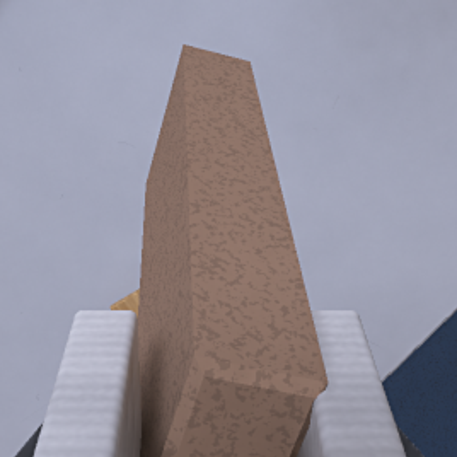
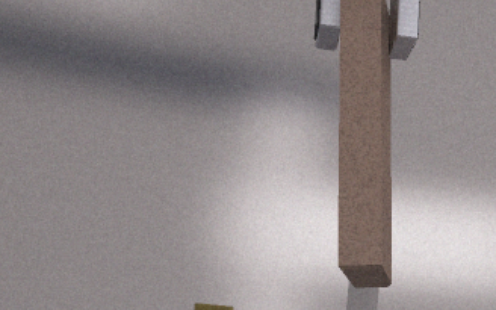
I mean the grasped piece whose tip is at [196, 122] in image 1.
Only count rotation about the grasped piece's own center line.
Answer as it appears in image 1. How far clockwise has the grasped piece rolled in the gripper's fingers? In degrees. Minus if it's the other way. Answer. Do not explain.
15.5
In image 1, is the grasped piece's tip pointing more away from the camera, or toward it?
away
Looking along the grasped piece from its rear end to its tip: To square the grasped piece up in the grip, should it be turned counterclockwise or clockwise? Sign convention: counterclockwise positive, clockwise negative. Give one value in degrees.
15.5
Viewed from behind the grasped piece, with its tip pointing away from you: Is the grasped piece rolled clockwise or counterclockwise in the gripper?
clockwise
